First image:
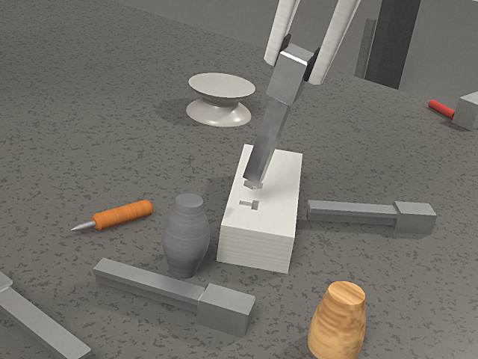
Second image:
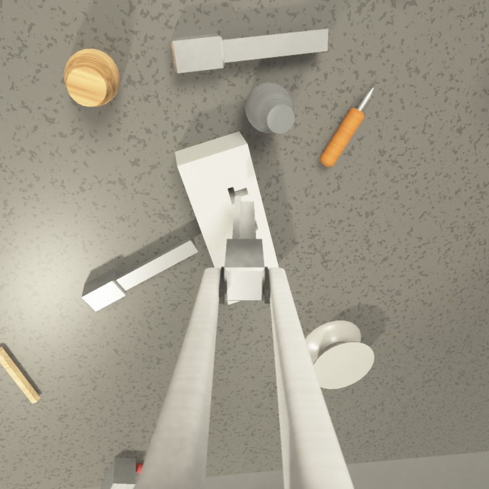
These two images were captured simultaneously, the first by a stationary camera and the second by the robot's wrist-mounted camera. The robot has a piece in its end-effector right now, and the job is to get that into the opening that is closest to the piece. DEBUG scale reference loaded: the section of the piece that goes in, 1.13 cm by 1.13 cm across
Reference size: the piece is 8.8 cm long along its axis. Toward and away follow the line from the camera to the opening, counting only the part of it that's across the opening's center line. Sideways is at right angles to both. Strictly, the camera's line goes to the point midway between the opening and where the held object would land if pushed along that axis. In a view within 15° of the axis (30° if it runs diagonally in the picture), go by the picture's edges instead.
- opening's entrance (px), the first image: (248, 203)
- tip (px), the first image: (251, 180)
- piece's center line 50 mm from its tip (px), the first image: (276, 112)
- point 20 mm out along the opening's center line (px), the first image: (253, 175)
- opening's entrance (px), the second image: (238, 194)
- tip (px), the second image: (244, 204)
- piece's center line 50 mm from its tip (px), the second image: (244, 242)
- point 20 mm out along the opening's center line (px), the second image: (245, 208)
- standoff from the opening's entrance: 17.3 mm
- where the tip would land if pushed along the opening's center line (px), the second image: (239, 192)
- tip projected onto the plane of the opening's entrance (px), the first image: (248, 204)
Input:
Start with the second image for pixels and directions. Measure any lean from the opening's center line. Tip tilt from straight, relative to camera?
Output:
9° away from the camera.
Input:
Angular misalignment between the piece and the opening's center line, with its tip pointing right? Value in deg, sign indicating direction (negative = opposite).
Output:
9
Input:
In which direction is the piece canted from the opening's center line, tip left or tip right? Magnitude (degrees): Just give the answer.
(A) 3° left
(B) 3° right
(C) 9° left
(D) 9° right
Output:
D
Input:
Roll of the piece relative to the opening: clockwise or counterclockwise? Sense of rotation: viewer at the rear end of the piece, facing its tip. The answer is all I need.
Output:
clockwise
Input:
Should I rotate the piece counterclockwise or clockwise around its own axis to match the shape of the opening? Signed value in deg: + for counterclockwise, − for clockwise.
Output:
15
